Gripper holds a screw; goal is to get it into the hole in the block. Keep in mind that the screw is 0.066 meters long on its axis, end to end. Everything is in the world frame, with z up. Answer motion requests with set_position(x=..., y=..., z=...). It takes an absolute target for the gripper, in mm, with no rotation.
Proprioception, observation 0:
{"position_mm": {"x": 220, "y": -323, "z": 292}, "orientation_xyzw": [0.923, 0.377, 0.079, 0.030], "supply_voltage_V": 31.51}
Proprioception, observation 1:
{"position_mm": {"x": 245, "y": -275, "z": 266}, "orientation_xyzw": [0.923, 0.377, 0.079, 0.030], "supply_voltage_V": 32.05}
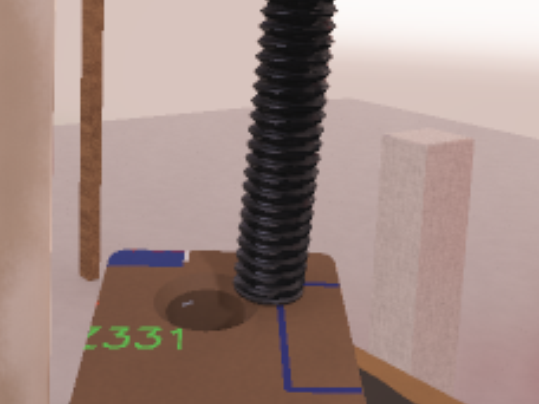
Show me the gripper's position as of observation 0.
{"x": 220, "y": -323, "z": 292}
